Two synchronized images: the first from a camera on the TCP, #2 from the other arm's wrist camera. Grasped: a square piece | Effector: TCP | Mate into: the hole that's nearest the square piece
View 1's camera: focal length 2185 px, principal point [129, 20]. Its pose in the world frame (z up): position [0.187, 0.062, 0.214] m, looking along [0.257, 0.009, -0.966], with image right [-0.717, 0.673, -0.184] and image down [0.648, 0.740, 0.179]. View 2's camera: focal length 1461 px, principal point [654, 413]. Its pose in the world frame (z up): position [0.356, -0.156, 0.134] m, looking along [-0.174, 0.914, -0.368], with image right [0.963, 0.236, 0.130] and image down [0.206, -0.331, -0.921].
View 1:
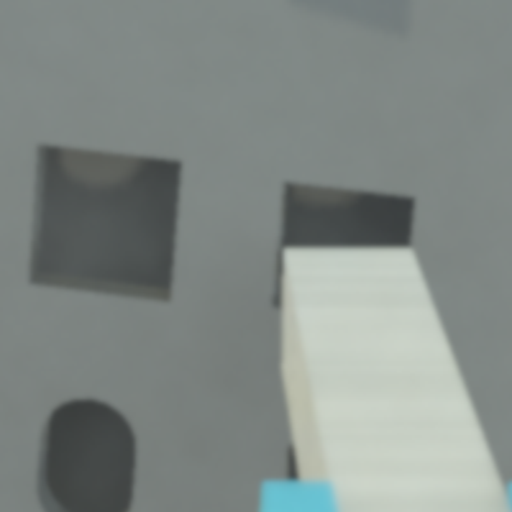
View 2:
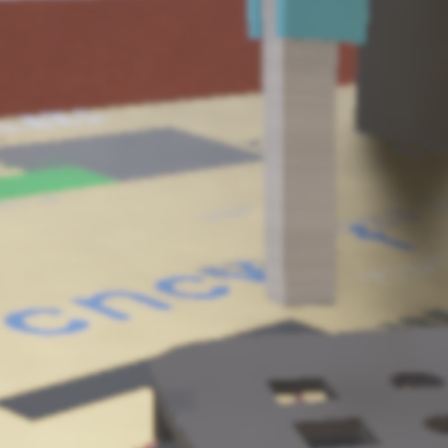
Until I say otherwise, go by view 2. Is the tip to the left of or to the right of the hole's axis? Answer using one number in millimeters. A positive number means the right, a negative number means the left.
-1.1
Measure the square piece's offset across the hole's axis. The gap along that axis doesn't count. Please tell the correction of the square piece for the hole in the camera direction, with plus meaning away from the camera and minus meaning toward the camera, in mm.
-1.5 mm
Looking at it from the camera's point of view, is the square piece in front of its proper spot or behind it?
behind
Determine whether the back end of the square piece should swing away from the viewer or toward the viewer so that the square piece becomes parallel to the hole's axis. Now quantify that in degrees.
10° toward
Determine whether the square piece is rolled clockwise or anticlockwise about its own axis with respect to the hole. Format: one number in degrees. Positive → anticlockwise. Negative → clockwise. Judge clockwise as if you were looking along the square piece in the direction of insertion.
4
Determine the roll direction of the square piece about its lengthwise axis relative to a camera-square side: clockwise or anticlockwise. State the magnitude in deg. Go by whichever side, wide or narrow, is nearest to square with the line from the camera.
Hard to tell from this view: somewhere between 3° anticlockwise and 32° anticlockwise. I'd look again from closer, or from another side.
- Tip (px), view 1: [346, 307]
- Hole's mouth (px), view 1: [342, 252]
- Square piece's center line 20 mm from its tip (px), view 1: [369, 398]
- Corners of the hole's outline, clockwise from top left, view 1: [283, 181], [415, 197], [402, 324], [272, 307]
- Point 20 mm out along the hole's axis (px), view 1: [320, 322]
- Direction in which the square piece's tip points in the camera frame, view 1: [0.01, -0.20, 0.98]
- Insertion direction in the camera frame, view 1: [0.18, -0.18, 0.97]
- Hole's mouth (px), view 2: [302, 389]
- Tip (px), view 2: [300, 303]
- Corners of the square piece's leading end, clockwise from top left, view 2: [264, 300], [316, 298], [336, 306], [283, 308]
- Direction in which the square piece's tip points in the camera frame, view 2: [-0.05, 0.97, 0.22]
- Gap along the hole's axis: 17.3 mm
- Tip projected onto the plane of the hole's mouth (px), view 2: [296, 386]
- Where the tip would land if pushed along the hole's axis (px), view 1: [363, 249]
